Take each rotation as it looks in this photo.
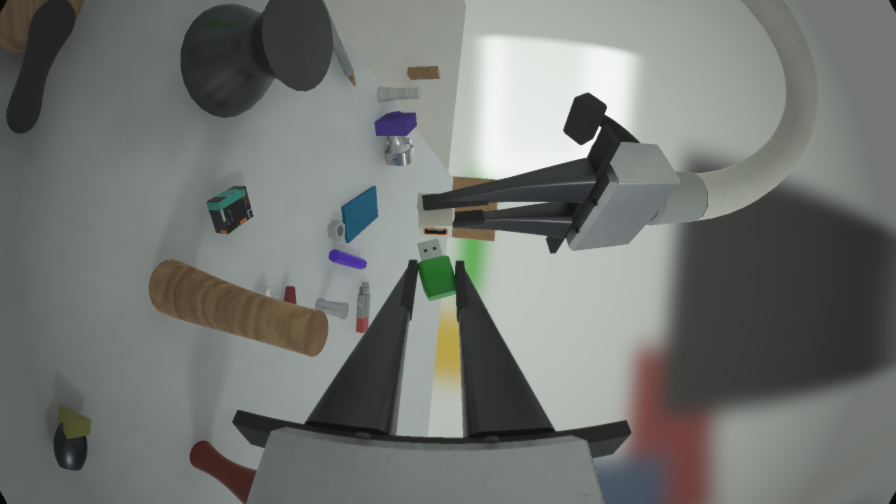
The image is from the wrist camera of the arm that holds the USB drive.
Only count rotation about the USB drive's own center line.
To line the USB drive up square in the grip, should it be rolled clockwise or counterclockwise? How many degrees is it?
counterclockwise, 1 degree
